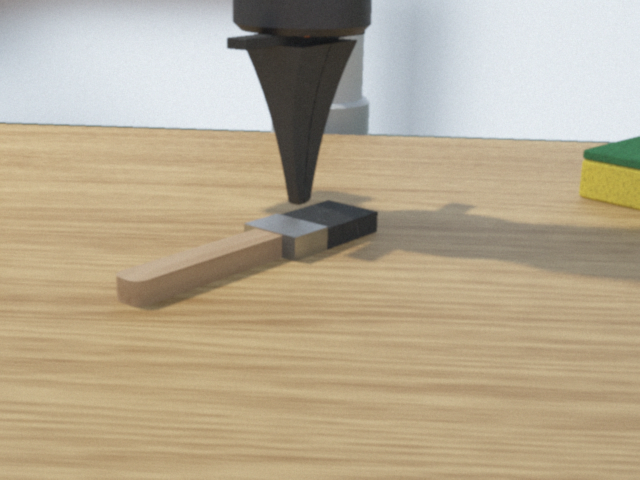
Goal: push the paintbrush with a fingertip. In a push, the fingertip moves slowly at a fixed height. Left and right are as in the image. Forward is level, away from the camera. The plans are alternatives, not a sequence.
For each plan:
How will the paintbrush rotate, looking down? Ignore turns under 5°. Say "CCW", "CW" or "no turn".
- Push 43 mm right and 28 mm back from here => CW
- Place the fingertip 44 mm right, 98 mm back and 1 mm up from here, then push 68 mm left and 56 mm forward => CCW
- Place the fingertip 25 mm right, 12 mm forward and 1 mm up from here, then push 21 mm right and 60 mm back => CW
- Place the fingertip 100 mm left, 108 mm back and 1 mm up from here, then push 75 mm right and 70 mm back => CCW
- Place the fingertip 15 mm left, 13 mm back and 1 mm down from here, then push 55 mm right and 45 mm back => CW
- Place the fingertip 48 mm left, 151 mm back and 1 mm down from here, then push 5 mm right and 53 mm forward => CW
